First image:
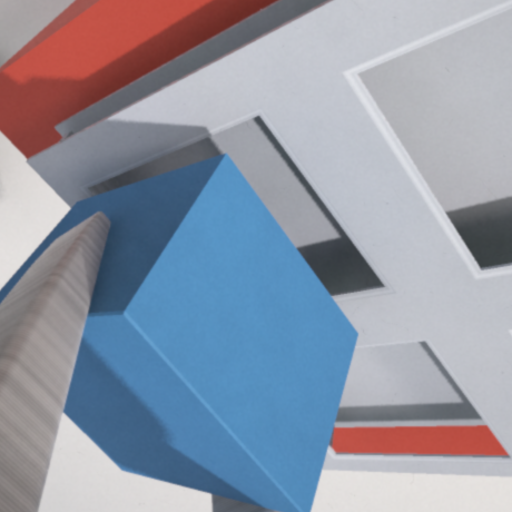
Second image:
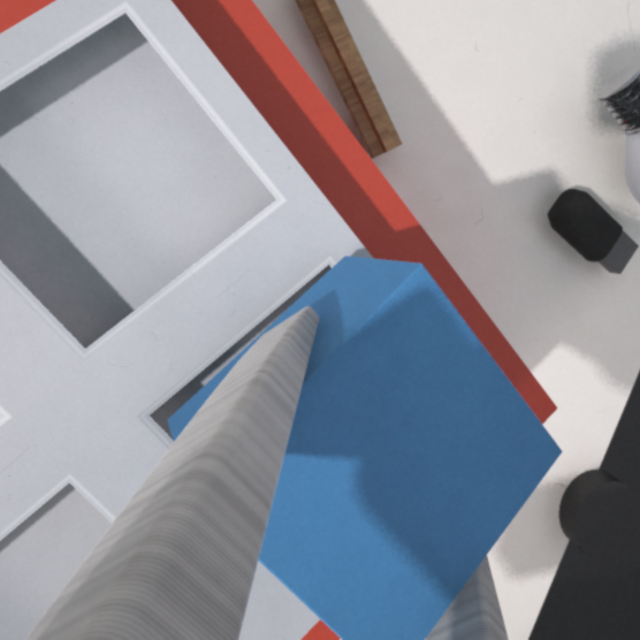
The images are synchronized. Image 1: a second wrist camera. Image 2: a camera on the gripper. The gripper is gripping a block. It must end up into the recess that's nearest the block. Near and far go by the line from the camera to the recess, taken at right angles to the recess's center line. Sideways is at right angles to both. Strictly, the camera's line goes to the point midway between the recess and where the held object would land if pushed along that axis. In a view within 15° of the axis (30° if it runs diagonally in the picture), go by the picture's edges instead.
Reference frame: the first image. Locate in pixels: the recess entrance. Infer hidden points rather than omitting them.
[228, 237]

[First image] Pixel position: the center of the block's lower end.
[206, 261]

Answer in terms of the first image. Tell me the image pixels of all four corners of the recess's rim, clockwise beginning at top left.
[86, 190], [258, 117], [385, 289], [207, 319]

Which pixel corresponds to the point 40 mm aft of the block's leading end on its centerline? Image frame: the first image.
[131, 396]

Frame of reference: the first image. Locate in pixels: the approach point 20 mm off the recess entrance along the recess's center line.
[207, 297]

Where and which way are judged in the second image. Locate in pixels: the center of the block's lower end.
[332, 409]

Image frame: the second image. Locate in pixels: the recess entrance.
[313, 416]

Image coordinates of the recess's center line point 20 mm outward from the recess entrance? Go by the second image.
[327, 443]

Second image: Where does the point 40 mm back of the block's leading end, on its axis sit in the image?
[399, 464]

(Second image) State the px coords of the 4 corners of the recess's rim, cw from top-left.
[148, 416], [329, 264], [451, 415], [296, 569]

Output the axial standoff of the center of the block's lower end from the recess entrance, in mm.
6.9 mm

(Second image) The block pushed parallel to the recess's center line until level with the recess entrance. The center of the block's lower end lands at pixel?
[326, 401]

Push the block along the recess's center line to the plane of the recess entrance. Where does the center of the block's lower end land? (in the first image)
[213, 242]

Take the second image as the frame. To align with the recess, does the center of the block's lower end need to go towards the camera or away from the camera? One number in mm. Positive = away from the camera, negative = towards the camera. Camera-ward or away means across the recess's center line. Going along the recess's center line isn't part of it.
1.3

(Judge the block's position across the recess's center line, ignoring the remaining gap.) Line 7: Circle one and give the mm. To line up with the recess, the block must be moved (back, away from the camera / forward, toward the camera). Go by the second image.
Back, away from the camera, 1.3 mm
